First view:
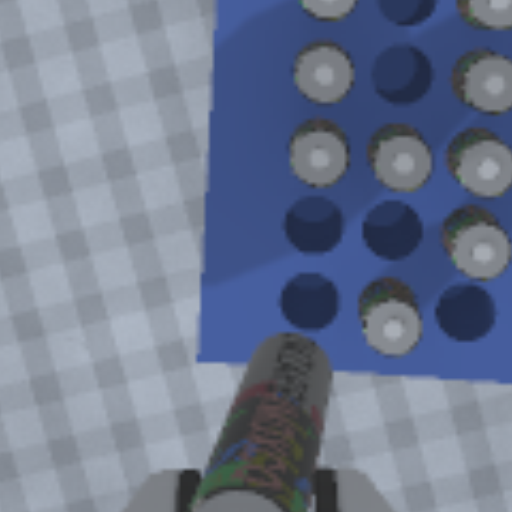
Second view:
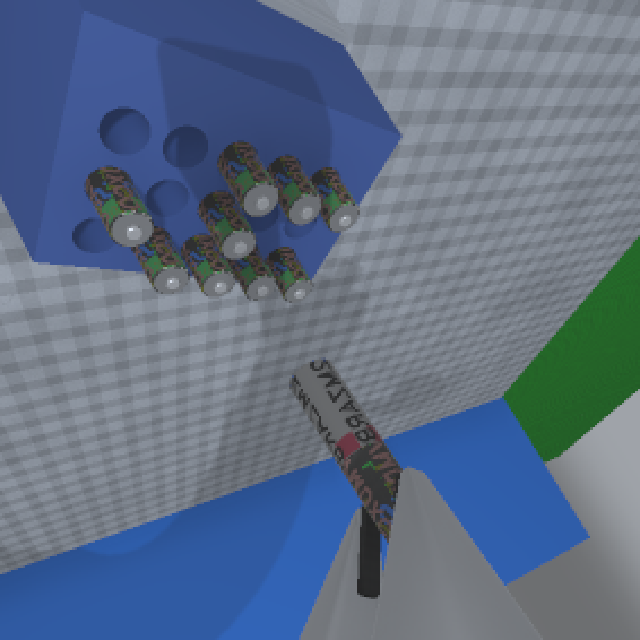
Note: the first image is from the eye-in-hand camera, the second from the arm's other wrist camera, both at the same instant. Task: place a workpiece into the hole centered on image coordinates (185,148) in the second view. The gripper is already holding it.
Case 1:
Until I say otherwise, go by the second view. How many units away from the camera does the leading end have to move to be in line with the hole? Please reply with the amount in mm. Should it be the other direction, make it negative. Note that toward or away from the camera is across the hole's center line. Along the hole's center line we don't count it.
5.6
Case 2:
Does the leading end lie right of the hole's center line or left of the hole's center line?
left
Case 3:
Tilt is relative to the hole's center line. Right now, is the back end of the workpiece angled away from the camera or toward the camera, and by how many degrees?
Toward the camera, 3 degrees
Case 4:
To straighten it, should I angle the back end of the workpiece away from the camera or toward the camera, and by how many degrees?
Away from the camera, 3 degrees
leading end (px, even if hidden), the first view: (290, 372)
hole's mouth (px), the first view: (314, 225)
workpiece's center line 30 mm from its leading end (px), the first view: (261, 475)
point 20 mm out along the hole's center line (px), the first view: (315, 249)
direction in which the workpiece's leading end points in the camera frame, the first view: [0.13, -0.06, 0.99]
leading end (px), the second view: (310, 375)
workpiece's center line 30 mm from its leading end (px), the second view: (383, 488)
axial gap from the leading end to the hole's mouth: 69.5 mm
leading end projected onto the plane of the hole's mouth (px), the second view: (172, 130)
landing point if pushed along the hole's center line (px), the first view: (295, 248)
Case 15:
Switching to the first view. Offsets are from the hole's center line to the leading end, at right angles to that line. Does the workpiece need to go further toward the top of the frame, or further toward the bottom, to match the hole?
Further toward the top
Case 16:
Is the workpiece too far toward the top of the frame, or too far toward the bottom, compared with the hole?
Too far toward the bottom
